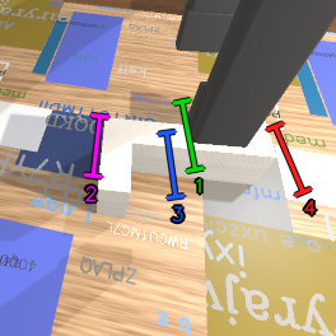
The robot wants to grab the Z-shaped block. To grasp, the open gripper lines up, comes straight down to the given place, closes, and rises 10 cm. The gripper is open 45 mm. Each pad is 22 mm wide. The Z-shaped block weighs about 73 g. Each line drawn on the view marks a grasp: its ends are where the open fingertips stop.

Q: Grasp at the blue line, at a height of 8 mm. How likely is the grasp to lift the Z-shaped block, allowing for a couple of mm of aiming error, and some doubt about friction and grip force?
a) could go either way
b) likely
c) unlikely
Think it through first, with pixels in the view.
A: Open fingertips: (175, 196) and (166, 132)
Way in: clear.
The fingers overlap it by 24 mm from their tips.
Width at the pads: 16 mm
Once gripped, the pads press on it head-on.
Weight: about 73 g
Center of mass: (180, 151), 5 mm horizontally from the middle of where it's gripped
The pads can hold that.
Answer: b
